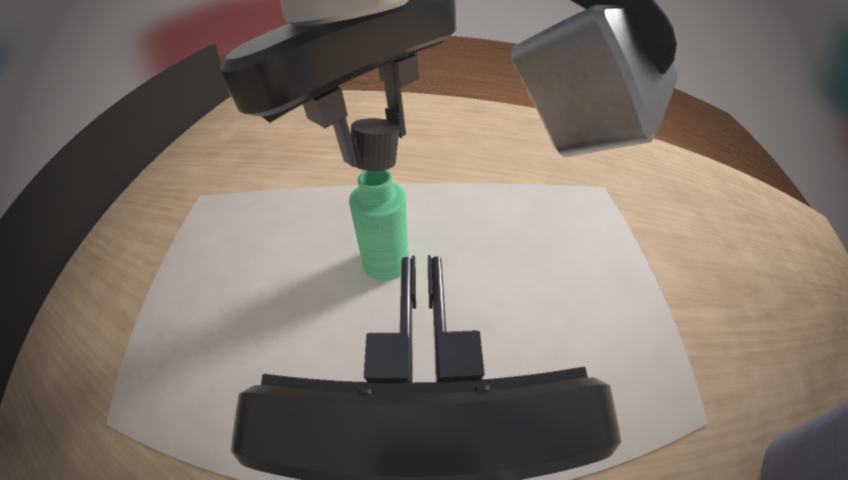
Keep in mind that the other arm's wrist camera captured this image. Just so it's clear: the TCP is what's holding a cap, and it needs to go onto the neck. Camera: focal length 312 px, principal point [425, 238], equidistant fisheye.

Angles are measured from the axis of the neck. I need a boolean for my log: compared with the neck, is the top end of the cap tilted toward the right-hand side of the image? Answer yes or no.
yes

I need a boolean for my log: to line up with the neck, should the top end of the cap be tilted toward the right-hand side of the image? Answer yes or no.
no

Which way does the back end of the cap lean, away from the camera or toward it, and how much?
Away from the camera, 7 degrees.
